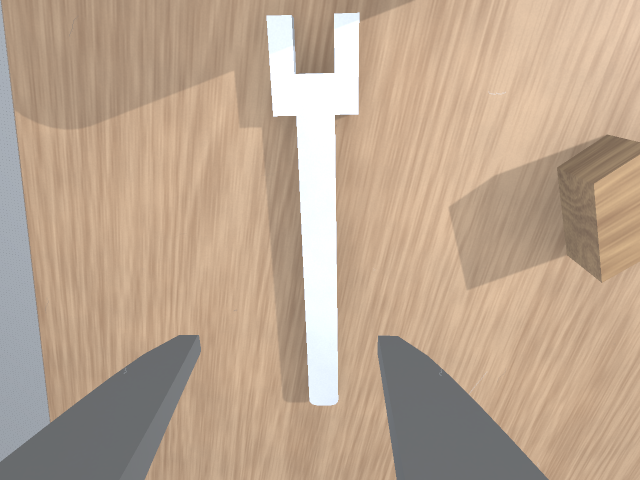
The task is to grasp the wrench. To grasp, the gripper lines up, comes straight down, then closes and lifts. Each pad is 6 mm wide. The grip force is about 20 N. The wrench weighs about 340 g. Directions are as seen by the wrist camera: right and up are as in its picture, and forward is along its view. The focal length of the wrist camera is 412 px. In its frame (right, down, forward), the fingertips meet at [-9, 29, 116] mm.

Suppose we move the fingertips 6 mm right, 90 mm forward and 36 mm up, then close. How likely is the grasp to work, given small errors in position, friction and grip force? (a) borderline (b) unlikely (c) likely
a

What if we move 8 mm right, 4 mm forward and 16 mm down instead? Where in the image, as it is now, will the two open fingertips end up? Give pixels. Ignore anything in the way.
[232, 393] and [404, 394]

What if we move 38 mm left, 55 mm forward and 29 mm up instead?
[148, 238] and [267, 238]

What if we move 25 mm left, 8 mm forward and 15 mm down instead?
[124, 383] and [288, 384]

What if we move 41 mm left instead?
[54, 342] and [230, 342]

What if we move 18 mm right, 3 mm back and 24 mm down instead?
[260, 431] and [443, 433]

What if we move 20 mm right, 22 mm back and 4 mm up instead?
[259, 348] and [479, 349]

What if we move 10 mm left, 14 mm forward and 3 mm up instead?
[181, 322] and [339, 323]

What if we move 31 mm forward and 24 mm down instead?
[225, 387] and [365, 388]
